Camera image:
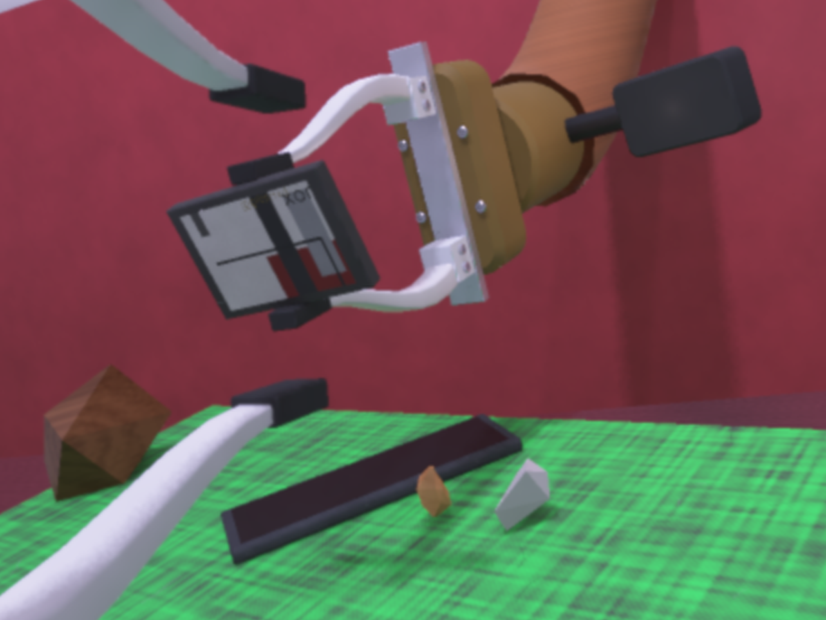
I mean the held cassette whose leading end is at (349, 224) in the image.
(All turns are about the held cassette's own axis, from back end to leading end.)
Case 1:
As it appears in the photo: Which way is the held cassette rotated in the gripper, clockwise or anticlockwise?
Anticlockwise
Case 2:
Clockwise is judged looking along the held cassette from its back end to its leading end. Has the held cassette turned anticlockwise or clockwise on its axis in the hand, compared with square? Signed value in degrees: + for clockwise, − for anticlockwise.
14
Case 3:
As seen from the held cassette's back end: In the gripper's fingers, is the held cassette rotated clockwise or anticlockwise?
Clockwise
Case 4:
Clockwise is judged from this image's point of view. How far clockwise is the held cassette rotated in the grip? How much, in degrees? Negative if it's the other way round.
-14
